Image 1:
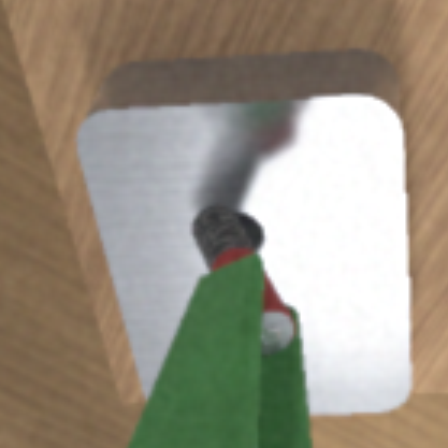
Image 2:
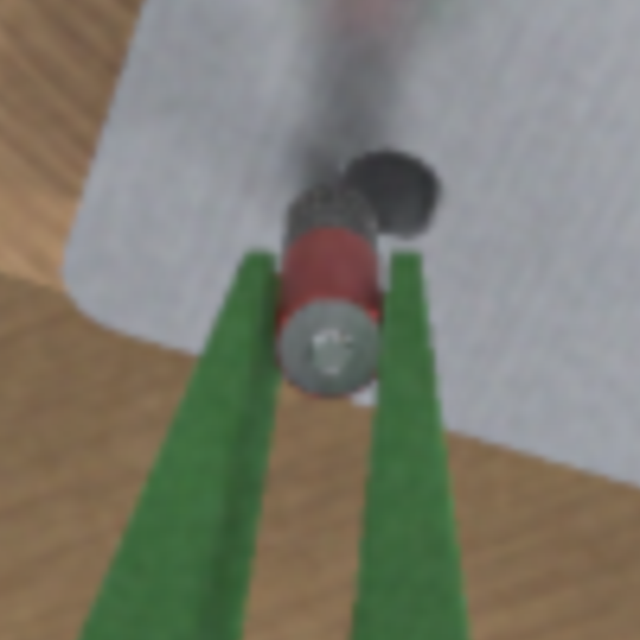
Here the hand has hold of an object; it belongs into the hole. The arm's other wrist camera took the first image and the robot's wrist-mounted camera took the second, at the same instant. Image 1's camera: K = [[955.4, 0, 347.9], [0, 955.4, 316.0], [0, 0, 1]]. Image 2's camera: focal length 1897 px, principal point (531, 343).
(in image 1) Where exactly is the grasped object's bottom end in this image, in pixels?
(214, 226)

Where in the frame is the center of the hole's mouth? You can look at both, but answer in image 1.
(237, 235)

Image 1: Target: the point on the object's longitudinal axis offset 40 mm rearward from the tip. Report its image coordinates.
(263, 322)

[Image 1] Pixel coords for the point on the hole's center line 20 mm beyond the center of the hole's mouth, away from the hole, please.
(226, 288)

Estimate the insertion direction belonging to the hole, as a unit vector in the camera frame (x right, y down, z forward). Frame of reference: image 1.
[0.02, -0.62, 0.78]

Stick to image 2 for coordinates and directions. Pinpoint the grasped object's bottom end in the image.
(330, 227)

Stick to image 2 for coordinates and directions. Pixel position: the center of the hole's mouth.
(387, 196)

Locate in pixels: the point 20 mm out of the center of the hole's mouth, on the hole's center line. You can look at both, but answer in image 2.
(377, 303)

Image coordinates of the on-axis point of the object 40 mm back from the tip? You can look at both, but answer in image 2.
(330, 335)

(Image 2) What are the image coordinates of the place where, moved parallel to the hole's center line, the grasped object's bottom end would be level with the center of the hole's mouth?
(333, 208)

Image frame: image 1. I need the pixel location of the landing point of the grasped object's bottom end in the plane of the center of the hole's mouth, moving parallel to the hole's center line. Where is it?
(216, 216)

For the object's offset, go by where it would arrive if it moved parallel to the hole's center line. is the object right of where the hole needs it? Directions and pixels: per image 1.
no

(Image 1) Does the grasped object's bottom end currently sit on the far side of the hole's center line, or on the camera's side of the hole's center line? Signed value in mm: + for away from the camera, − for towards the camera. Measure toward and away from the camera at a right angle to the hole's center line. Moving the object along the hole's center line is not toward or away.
-3.7

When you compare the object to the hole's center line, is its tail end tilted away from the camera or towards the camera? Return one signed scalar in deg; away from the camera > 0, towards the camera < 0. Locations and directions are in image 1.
-10.0

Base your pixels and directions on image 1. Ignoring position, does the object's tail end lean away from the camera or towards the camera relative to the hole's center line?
towards

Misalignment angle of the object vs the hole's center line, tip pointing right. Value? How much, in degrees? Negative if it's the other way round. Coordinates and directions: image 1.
-19.3

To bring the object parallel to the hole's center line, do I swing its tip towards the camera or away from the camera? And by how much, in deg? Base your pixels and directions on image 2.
towards, 21.5 degrees

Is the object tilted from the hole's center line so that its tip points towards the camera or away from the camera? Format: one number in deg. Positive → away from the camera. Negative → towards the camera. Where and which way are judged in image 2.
21.5
